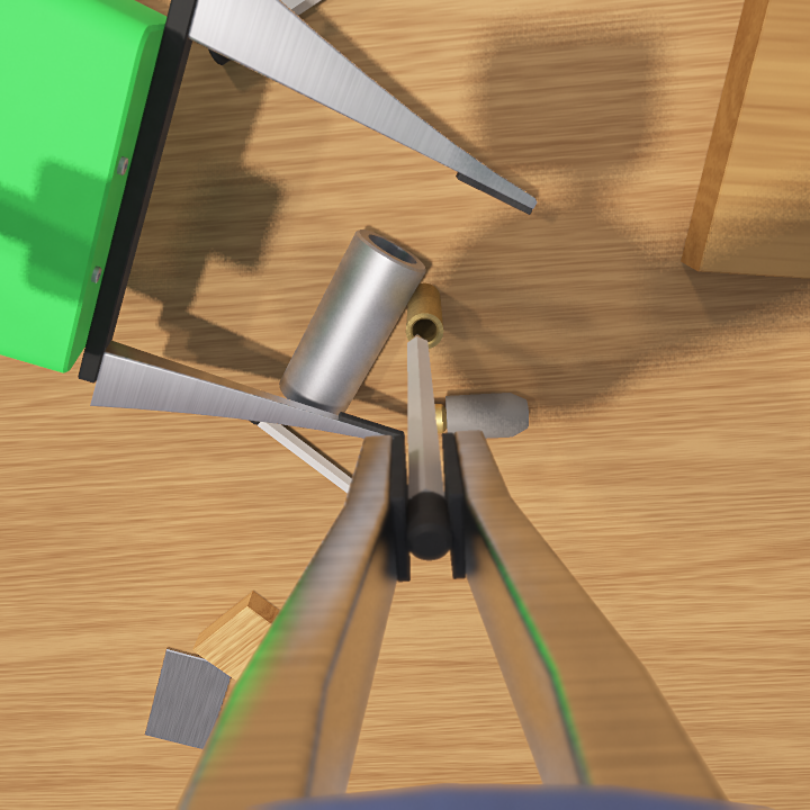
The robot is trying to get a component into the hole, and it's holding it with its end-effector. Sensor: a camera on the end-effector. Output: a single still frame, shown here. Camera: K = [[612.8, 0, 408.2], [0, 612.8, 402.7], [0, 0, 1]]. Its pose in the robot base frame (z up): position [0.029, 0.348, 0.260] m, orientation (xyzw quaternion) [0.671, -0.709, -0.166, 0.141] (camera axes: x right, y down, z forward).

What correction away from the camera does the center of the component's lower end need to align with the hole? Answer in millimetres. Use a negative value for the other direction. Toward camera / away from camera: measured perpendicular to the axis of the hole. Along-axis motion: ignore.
0.3
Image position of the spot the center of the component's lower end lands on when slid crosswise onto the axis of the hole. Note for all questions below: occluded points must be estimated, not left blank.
(424, 336)
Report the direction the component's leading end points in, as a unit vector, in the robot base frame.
[-0.03, 0.03, -1.00]
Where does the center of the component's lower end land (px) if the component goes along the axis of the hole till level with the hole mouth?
(417, 330)
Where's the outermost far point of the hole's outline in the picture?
(424, 343)
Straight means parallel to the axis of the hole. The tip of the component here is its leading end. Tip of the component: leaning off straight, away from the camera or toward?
Away
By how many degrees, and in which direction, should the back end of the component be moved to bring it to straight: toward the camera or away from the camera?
1.8°, away from the camera
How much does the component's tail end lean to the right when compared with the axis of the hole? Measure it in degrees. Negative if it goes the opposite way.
1.5
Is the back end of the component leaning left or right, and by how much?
Right, 1.5°
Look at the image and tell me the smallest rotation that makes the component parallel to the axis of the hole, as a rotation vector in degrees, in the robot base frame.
[-2, -2, 0]
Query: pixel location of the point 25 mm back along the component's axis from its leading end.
(418, 358)
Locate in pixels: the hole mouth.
(424, 331)
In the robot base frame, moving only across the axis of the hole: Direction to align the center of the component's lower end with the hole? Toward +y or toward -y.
-y
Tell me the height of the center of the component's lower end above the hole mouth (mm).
5.8
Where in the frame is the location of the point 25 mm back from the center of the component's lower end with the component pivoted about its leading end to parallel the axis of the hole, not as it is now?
(416, 360)
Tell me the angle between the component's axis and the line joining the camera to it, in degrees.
17.1
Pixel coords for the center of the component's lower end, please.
(417, 335)
